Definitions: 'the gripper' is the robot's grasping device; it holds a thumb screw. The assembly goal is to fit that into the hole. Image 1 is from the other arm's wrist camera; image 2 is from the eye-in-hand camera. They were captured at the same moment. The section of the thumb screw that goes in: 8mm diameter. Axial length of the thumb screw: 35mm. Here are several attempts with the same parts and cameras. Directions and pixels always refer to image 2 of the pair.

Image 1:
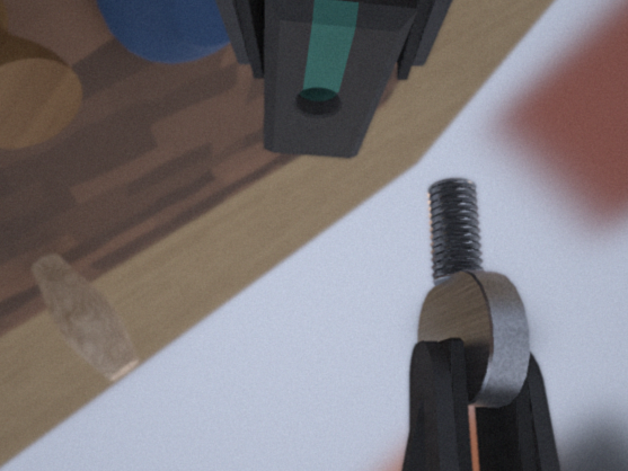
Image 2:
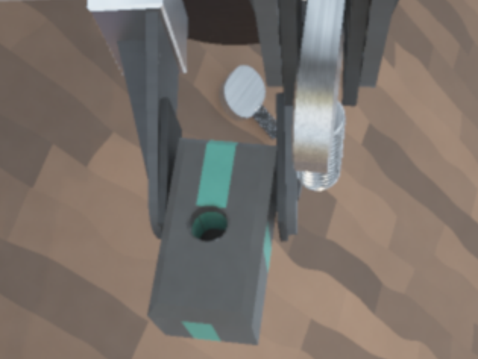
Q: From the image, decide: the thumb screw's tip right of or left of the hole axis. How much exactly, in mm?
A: right, 22.7 mm
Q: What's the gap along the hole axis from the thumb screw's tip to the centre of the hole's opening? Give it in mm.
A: 17.1 mm

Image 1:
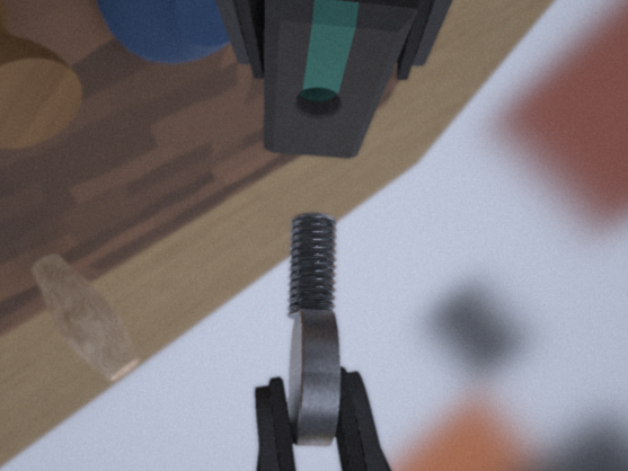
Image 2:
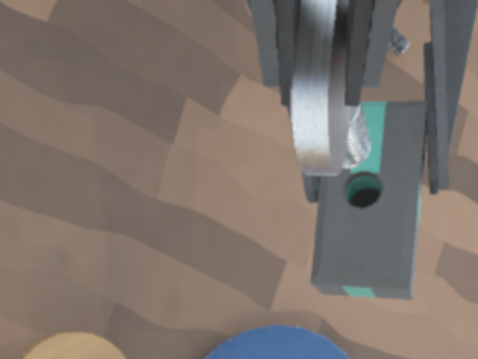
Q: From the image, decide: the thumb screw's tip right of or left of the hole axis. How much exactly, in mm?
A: 0.0 mm
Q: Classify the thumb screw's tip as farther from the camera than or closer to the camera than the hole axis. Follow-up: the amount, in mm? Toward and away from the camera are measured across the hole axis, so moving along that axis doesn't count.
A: closer, 0.1 mm
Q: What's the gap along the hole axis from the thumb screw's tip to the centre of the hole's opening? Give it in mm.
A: 23.1 mm
